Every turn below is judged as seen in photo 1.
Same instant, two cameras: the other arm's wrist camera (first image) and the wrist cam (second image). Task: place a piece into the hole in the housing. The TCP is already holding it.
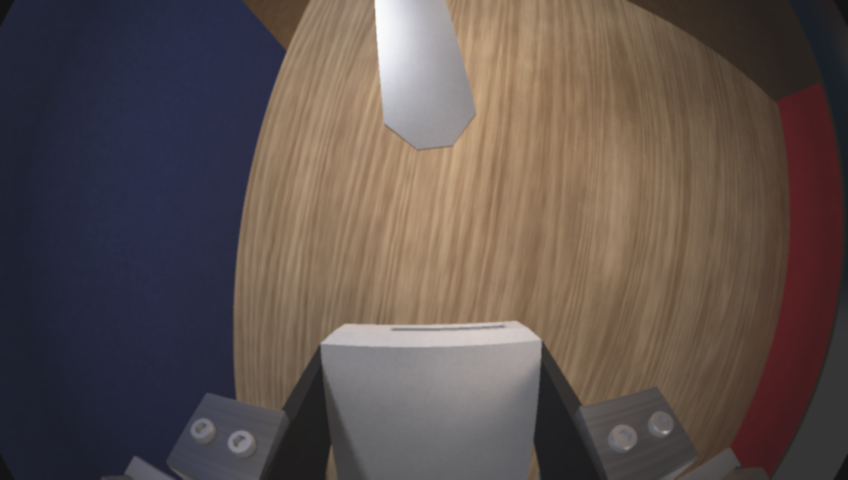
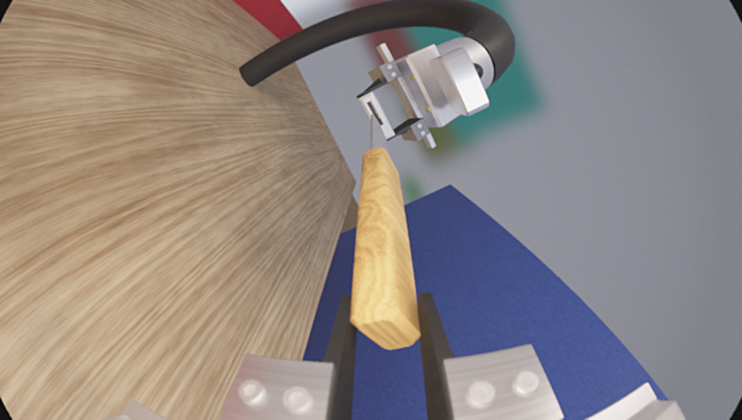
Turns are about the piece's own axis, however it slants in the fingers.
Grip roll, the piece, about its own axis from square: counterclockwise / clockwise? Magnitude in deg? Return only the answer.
Clockwise, 24 degrees
